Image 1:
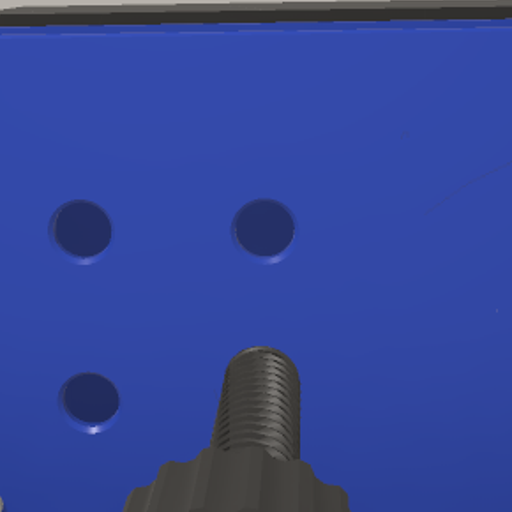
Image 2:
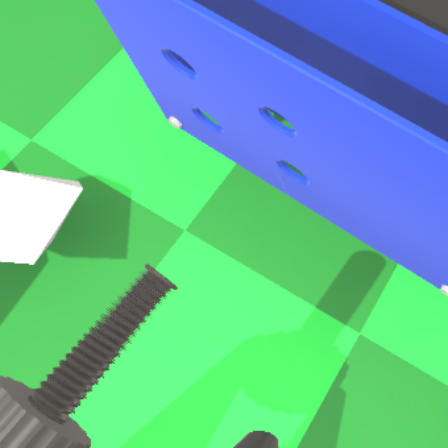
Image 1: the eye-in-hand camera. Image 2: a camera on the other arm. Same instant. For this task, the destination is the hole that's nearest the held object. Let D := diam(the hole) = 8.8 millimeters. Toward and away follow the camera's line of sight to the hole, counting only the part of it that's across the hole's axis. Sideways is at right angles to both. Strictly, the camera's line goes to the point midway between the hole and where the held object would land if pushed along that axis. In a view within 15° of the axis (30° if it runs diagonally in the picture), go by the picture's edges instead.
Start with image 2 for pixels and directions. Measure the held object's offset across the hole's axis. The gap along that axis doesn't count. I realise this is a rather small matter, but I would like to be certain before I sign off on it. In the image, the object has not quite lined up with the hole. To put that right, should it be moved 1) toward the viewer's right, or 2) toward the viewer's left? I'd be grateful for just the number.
2
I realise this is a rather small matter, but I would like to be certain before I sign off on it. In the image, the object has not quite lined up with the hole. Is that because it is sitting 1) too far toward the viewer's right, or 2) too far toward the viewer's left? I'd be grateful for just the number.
1
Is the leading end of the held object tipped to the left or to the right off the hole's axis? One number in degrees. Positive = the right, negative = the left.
2
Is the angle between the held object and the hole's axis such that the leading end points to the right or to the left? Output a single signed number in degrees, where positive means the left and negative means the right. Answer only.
-2
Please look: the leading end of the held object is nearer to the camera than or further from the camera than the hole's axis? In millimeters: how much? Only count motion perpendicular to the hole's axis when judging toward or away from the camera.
further, 3.3 mm
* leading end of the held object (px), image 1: (262, 380)
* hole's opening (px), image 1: (264, 231)
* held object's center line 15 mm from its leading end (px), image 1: (252, 471)
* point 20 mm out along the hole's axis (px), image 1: (261, 285)
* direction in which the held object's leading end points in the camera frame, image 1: [0.07, -0.15, 0.99]
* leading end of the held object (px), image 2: (162, 275)
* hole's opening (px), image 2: (277, 121)
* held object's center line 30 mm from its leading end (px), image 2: (27, 432)
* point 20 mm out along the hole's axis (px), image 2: (213, 198)
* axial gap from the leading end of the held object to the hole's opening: 35.8 mm
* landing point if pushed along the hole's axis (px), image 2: (281, 130)
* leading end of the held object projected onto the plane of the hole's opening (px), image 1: (267, 256)
